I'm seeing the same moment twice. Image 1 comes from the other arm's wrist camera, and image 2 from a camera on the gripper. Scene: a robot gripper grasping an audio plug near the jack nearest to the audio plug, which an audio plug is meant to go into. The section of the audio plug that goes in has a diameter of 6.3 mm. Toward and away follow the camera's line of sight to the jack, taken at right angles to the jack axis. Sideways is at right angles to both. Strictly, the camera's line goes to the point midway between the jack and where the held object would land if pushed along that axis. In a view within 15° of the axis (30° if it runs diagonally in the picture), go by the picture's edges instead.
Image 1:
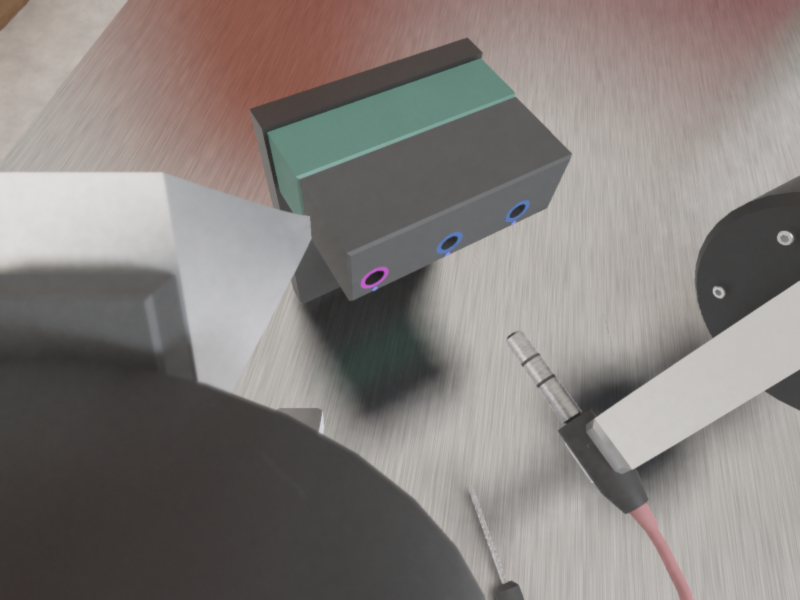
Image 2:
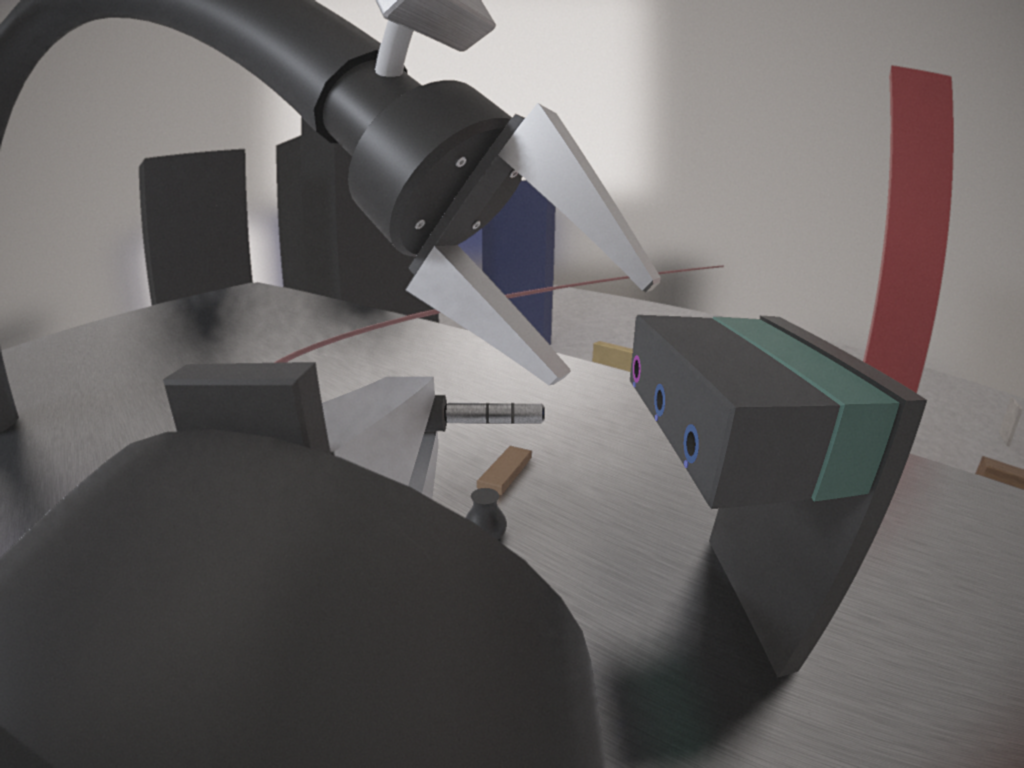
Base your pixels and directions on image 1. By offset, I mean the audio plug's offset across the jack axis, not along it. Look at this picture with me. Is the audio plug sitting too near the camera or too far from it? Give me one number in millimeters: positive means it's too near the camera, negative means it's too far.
-3.8 mm

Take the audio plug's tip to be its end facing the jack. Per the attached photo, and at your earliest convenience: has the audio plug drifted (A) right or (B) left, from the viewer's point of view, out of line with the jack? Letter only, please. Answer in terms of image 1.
B
